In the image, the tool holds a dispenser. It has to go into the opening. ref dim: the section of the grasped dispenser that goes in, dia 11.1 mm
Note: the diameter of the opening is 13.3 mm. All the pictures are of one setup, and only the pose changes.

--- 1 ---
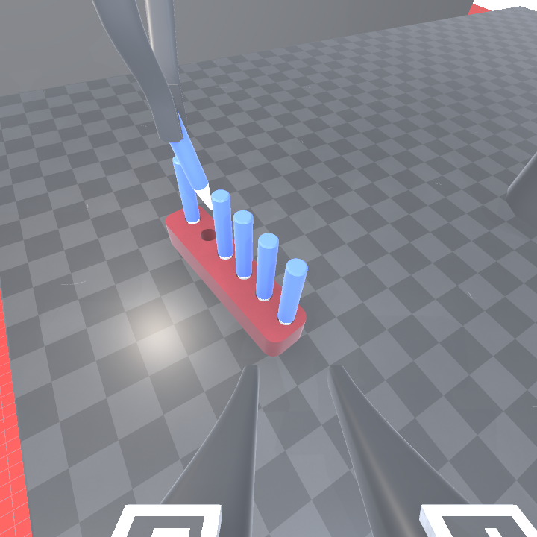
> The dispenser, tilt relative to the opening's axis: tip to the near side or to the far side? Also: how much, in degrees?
2 deg to the far side
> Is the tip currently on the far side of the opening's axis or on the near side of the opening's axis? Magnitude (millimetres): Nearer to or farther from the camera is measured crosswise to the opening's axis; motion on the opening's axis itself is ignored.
1.2 mm to the far side

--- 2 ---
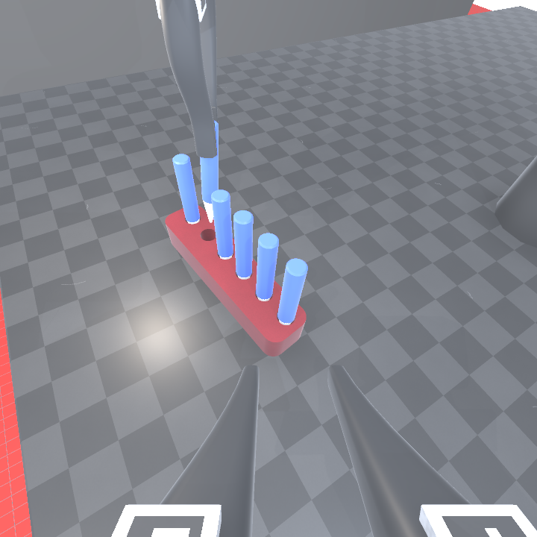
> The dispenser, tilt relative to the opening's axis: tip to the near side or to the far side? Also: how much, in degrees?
0 deg
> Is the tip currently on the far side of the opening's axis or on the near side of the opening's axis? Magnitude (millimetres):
5.4 mm to the far side

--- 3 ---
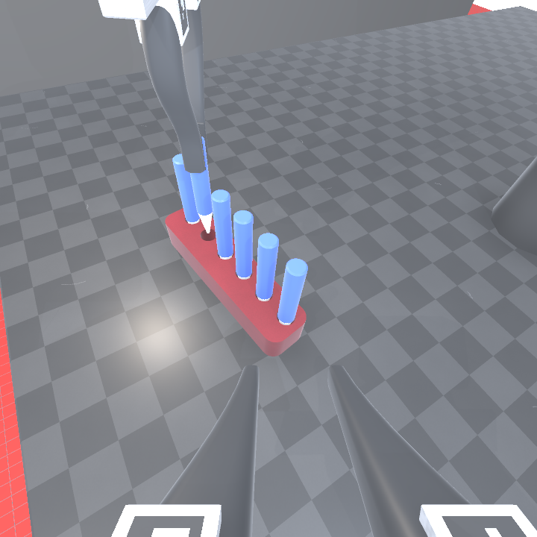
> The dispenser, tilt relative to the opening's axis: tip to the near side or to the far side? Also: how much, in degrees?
0 deg
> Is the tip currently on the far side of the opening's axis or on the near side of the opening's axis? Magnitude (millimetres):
0.0 mm

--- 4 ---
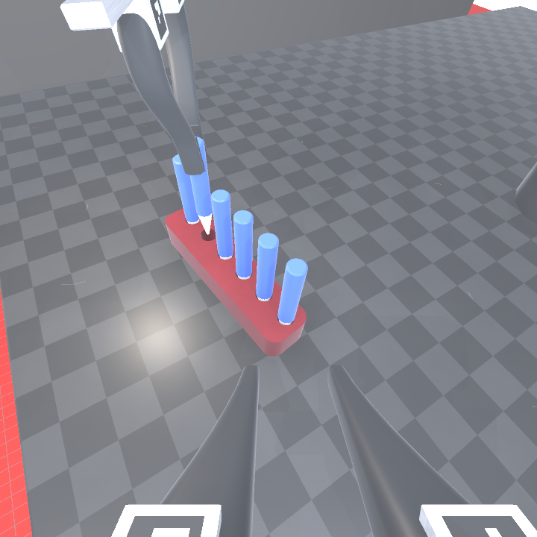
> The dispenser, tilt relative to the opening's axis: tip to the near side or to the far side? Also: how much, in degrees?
0 deg
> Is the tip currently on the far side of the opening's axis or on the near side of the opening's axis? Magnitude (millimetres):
0.7 mm to the far side

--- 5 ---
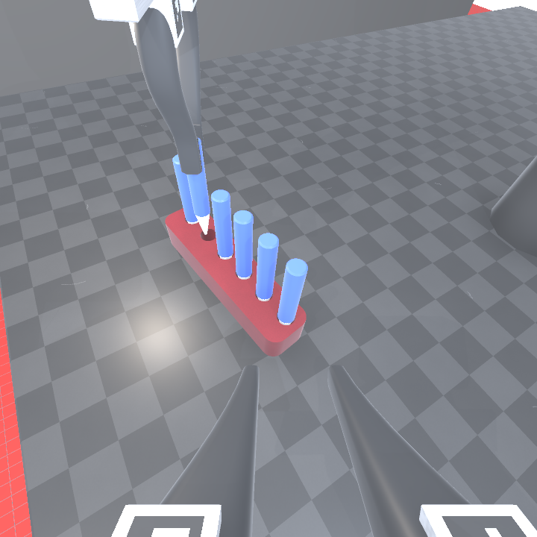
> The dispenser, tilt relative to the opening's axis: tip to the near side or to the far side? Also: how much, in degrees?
0 deg
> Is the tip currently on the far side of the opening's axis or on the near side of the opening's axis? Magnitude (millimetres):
0.8 mm to the near side

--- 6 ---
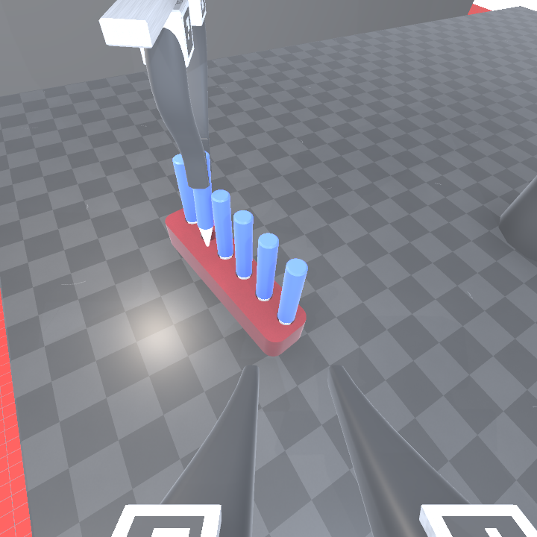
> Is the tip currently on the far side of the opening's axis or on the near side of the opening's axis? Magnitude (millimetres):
11.2 mm to the near side

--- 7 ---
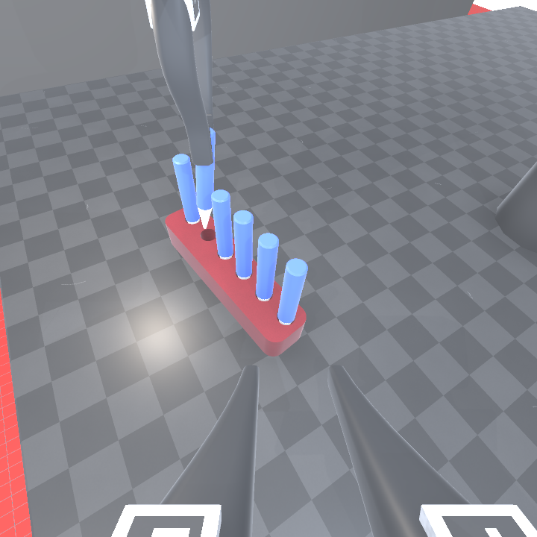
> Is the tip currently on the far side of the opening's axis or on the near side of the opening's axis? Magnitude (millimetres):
0.5 mm to the far side

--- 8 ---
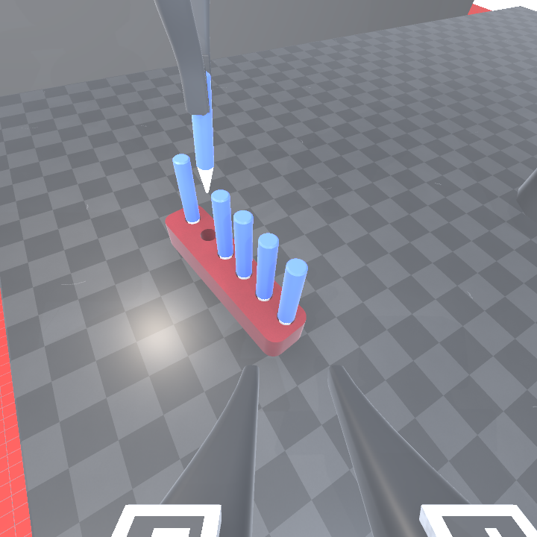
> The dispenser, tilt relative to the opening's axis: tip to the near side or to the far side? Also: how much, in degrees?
3 deg to the far side
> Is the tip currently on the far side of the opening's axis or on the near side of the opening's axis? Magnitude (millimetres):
10.1 mm to the far side
